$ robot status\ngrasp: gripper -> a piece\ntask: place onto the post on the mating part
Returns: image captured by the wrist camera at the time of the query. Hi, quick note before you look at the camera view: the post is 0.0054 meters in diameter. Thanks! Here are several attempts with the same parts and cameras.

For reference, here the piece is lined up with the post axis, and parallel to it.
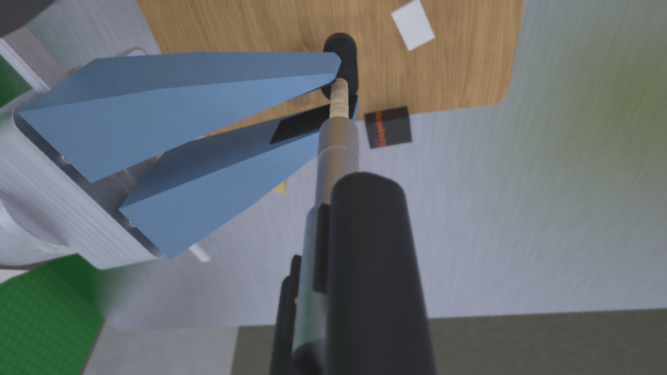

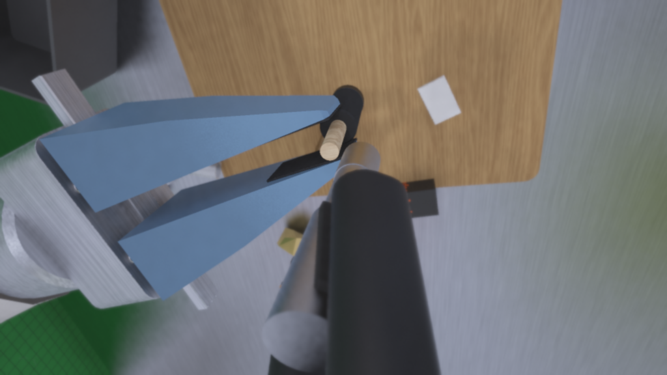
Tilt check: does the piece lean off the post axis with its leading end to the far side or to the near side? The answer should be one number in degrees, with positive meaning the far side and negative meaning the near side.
-2.2

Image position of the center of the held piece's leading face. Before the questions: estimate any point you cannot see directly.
(361, 158)

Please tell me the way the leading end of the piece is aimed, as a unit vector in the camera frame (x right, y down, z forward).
[0.19, -0.50, 0.85]

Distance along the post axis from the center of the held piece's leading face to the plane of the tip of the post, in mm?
1.5 mm

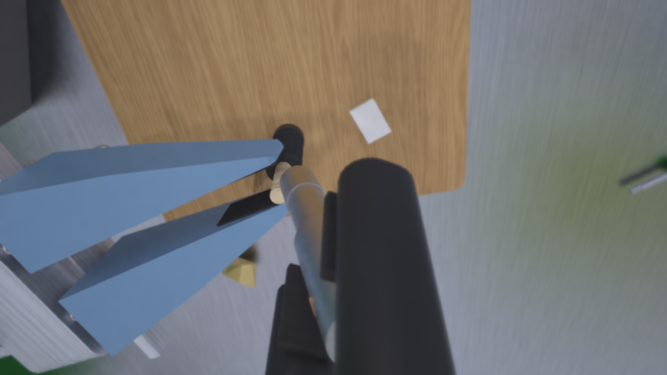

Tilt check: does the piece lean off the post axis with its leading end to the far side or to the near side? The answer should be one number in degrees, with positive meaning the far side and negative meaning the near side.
5.9

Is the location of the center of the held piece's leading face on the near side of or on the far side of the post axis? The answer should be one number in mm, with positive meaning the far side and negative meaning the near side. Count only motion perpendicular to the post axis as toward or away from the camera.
-6.4

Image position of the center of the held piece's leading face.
(297, 182)

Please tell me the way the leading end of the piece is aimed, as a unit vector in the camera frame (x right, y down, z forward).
[-0.24, -0.38, 0.89]

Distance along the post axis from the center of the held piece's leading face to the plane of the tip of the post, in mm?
2.2 mm

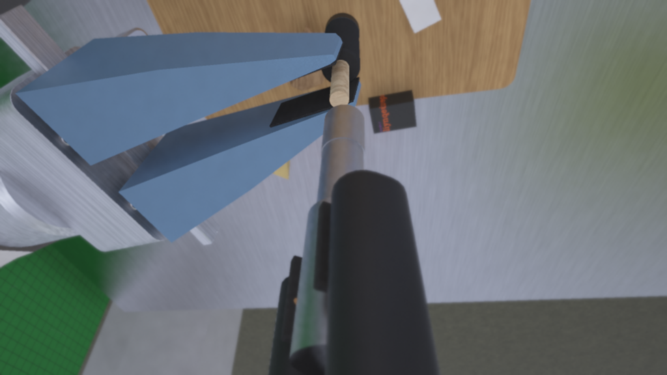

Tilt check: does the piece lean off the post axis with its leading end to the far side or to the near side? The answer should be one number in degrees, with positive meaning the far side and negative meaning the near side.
-2.3

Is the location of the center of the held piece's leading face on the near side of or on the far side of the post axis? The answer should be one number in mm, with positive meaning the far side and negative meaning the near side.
0.6

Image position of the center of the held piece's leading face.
(344, 121)

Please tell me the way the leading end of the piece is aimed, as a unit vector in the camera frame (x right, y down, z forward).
[0.05, -0.71, 0.71]

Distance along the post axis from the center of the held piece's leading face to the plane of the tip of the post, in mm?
9.7 mm

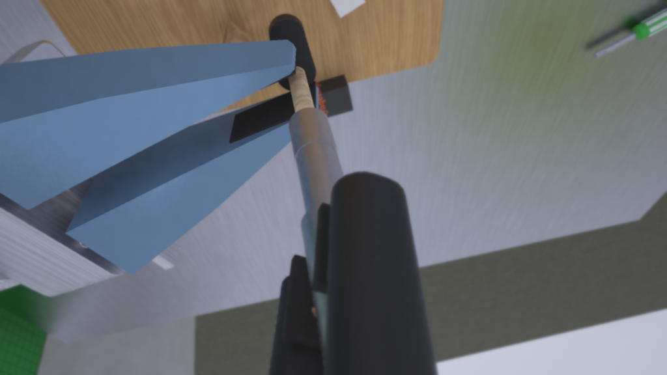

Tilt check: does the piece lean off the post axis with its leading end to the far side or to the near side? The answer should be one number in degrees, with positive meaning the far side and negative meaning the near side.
0.0

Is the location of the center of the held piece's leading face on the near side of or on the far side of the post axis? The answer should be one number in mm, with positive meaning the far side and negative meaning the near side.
0.1

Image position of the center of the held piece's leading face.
(308, 124)

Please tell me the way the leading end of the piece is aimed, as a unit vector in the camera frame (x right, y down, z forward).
[-0.18, -0.70, 0.69]

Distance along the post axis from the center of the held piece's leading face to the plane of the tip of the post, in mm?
6.2 mm

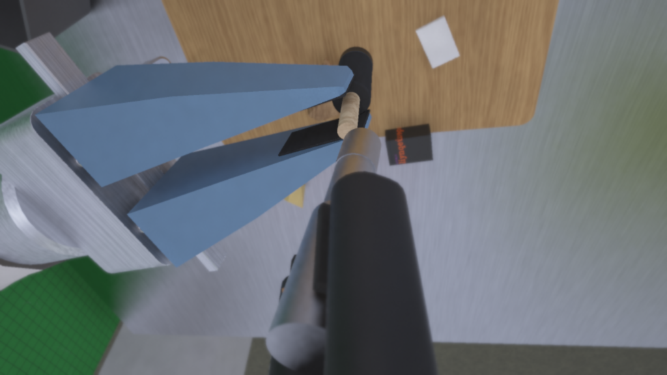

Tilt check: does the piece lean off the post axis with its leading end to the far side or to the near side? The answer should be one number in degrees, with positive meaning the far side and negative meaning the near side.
2.3

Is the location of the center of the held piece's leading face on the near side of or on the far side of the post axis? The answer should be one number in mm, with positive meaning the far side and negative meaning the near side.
1.7

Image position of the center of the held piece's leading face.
(362, 144)

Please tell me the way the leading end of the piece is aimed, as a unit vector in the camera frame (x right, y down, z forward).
[0.18, -0.58, 0.80]

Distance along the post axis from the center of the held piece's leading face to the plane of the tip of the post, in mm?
3.4 mm

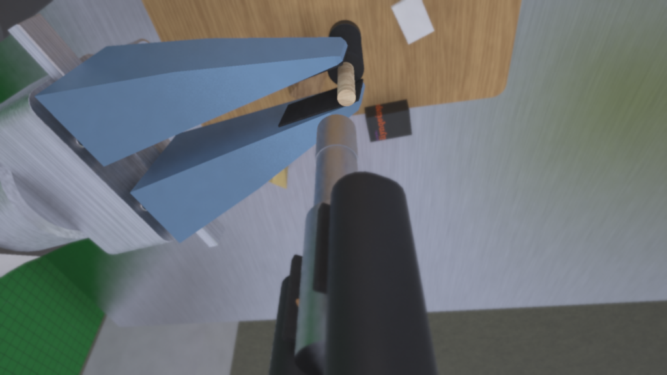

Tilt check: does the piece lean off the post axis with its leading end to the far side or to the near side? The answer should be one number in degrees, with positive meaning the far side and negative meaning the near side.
-0.7

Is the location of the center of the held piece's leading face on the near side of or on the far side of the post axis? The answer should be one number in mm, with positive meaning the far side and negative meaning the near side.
1.2

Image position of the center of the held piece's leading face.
(336, 131)

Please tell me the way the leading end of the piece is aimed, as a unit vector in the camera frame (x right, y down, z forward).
[0.00, -0.66, 0.75]

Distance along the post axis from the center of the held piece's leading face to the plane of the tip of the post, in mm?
16.2 mm

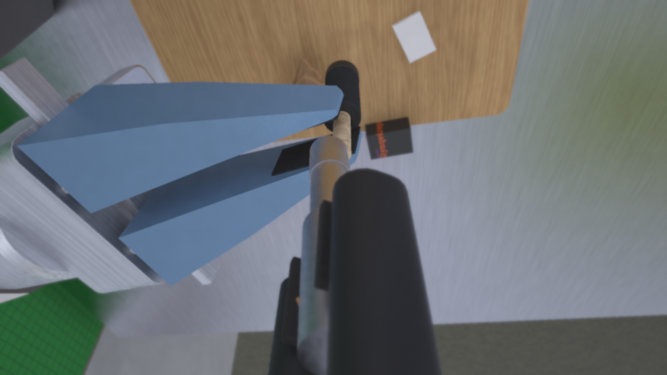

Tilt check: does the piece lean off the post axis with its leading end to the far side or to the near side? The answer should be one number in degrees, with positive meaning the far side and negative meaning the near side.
7.3

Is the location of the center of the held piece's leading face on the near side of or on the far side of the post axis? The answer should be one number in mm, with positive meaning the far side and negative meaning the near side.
-1.2

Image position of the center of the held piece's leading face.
(328, 152)

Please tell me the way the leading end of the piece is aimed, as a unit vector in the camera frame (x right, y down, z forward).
[-0.04, -0.55, 0.84]

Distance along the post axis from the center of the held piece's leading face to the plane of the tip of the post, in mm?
0.8 mm
